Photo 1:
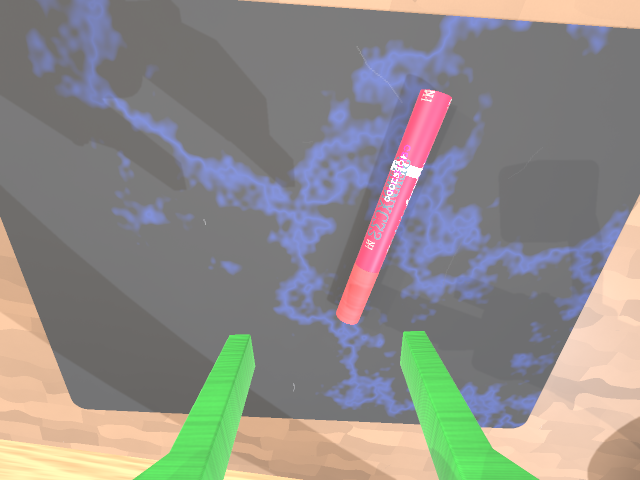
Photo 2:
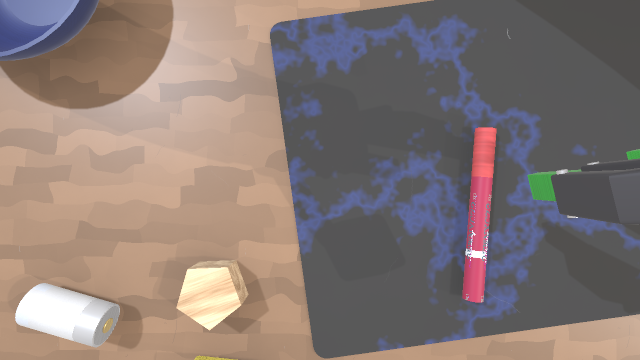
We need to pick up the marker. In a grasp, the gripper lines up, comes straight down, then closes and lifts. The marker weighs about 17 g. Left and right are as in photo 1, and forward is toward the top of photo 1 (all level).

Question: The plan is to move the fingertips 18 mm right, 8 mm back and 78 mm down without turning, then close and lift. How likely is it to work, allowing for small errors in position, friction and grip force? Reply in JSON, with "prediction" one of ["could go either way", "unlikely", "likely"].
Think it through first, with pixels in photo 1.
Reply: Open fingertips: [309, 268] and [394, 266]
Their height above the table: 7 mm
Way in: clear.
The fingers overlap it by 9 mm from their tips.
Width at the pads: 22 mm
Once gripped, the pads press on it head-on.
Weight: about 17 g
Center of mass: [384, 223], 31 mm horizontally from the middle of where it's gripped
The pads can hold that.
Answer: {"prediction": "likely"}

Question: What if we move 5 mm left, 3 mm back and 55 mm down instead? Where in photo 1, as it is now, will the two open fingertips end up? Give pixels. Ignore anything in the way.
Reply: [268, 281] and [365, 279]

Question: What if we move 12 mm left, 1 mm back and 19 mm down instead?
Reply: [236, 320] and [362, 317]

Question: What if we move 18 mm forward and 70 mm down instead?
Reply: [278, 235] and [372, 232]

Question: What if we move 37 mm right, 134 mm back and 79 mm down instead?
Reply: [335, 407] and [402, 406]

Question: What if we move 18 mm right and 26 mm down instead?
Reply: [306, 308] and [426, 305]

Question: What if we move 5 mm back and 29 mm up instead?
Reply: [230, 446] and [428, 443]

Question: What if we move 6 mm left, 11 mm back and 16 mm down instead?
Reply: [249, 342] and [374, 340]
